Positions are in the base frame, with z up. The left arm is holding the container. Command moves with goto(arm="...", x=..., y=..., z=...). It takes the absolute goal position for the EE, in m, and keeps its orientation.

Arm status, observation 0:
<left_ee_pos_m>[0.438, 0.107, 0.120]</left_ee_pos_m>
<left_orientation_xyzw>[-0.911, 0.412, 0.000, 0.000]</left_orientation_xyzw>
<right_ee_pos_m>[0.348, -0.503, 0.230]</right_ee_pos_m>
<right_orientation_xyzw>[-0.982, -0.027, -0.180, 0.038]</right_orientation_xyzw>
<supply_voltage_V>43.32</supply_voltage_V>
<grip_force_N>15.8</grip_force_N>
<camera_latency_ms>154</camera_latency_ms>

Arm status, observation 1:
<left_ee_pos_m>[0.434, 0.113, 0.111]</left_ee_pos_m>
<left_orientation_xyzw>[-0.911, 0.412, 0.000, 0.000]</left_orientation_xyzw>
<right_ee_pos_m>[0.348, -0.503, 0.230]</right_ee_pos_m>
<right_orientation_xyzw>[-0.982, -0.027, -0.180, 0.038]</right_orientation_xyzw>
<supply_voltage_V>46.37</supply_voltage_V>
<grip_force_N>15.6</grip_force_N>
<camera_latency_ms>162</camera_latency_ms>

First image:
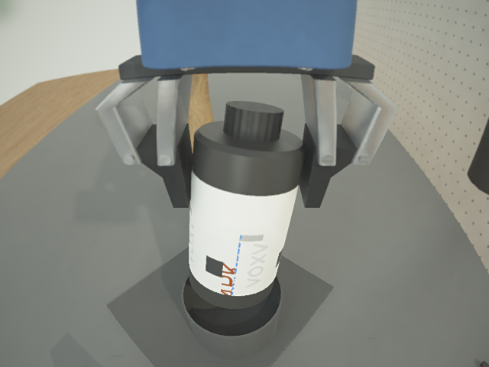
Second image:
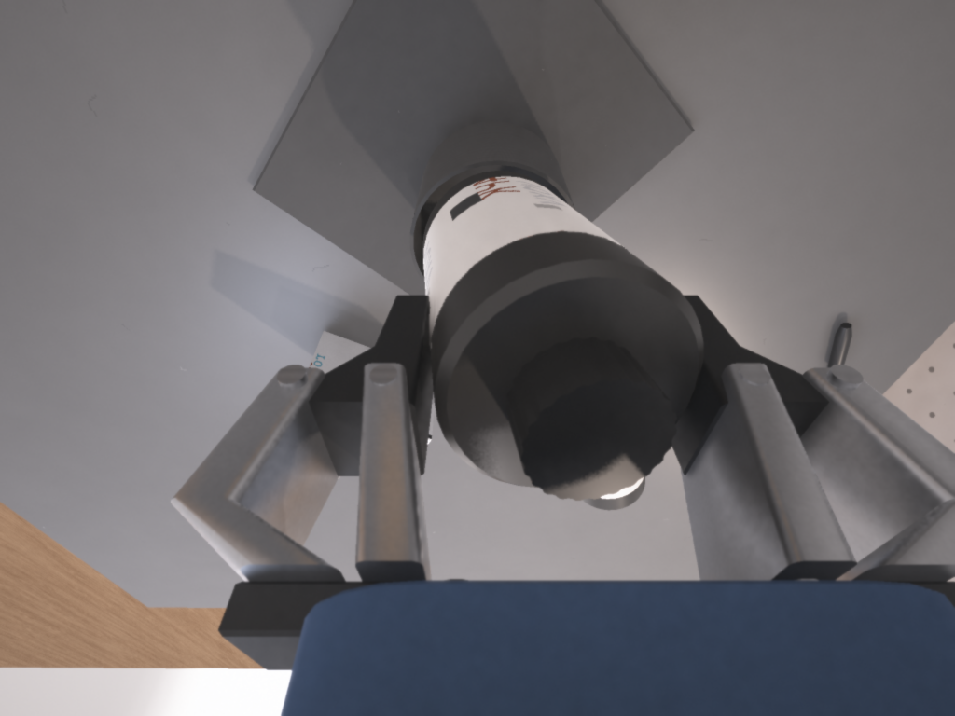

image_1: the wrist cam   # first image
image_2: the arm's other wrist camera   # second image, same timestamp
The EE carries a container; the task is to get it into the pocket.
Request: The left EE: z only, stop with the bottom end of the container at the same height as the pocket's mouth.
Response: goto(arm="left", x=0.434, y=0.113, z=0.104)
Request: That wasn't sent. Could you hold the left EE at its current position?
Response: goto(arm="left", x=0.434, y=0.113, z=0.111)
